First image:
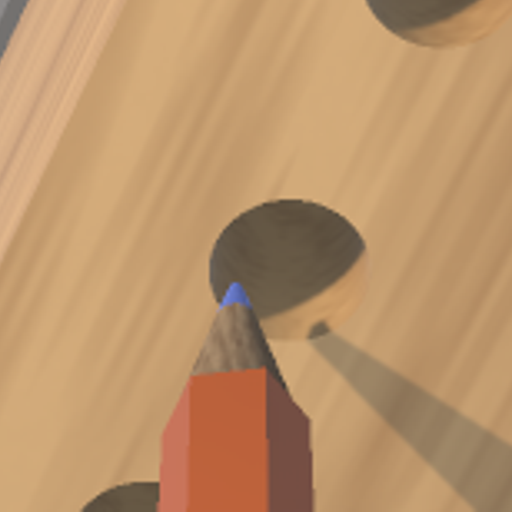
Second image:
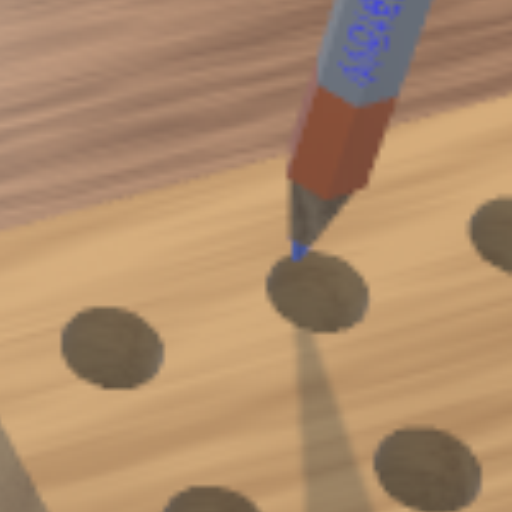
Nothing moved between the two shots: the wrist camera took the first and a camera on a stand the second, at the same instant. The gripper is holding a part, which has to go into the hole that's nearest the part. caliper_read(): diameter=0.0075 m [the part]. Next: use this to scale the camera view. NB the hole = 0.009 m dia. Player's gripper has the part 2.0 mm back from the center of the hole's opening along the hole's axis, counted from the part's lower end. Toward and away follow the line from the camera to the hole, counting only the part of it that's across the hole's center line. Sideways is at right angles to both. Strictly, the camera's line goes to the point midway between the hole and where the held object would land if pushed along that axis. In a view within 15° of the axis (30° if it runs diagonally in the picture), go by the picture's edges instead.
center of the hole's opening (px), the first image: (289, 271)
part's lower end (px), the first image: (235, 288)
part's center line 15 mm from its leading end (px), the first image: (235, 446)
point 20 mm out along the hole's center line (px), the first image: (297, 482)
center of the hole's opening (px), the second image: (317, 291)
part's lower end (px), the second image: (295, 258)
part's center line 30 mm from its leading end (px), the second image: (368, 43)
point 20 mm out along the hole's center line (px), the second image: (366, 153)
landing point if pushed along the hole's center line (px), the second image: (291, 271)
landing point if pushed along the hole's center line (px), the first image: (235, 270)
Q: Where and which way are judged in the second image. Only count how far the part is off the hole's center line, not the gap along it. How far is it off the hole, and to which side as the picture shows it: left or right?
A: 2.7 mm to the left
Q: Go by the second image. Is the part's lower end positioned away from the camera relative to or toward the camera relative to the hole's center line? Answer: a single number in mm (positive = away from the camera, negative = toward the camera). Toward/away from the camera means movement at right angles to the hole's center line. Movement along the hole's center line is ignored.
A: 1.3
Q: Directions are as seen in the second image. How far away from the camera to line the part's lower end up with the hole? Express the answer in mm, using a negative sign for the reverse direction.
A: -1.3
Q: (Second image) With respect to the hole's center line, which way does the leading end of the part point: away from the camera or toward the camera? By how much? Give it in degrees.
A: 0°
